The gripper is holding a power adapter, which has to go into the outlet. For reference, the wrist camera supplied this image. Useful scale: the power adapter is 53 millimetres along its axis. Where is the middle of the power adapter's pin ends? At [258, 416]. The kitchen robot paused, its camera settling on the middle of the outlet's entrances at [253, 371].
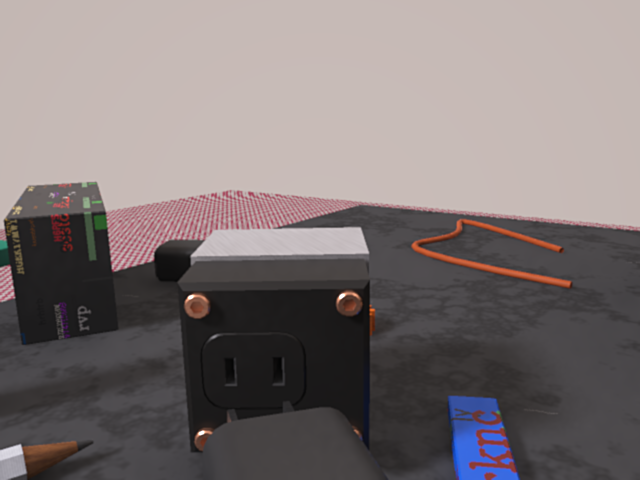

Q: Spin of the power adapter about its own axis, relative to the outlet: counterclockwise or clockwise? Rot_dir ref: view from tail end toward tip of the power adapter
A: clockwise

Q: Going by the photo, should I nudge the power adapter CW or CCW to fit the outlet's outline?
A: Nudge it 2° CCW.

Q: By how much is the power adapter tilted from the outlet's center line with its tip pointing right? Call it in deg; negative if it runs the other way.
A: -18

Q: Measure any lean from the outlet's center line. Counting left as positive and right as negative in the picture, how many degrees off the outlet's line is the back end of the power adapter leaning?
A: -18°

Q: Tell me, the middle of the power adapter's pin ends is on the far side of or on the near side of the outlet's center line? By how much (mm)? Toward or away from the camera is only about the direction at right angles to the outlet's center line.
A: far side, 0.2 mm
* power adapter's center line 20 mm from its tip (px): [280, 469]
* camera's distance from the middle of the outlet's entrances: 15.2 cm

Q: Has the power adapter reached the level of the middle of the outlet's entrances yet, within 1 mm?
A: no
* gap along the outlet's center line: 20.5 mm
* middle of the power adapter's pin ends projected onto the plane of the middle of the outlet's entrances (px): [267, 375]
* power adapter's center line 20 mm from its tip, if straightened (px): [246, 472]
